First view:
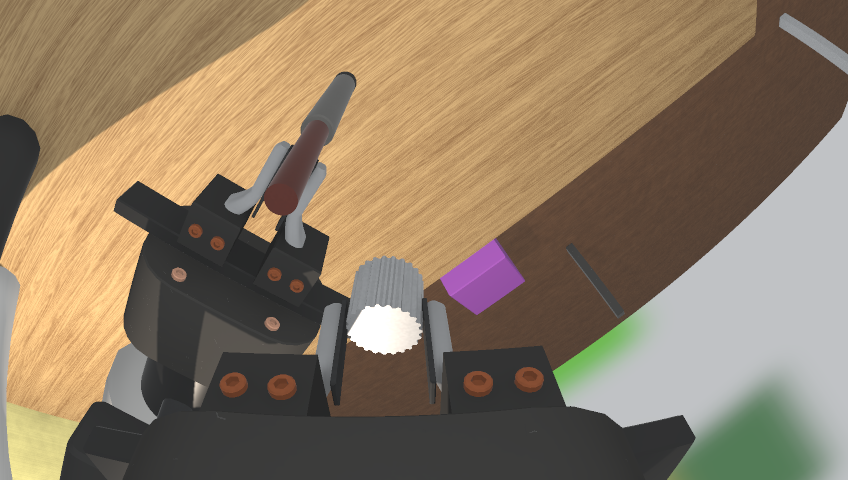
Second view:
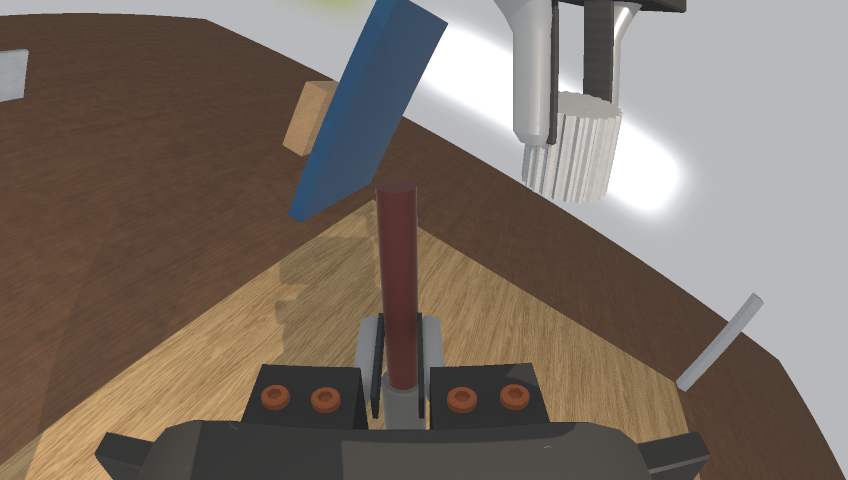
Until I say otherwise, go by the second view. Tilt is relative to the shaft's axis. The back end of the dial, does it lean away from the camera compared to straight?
No
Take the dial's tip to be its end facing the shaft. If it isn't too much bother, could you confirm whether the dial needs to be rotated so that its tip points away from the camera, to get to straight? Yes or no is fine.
No
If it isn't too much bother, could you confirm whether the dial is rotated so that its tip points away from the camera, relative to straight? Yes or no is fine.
Yes
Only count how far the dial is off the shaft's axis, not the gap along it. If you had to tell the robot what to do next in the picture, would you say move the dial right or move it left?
I'd say move it left.
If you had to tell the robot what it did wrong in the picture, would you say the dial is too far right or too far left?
I'd say it's too far right.
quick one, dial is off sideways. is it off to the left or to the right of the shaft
to the right
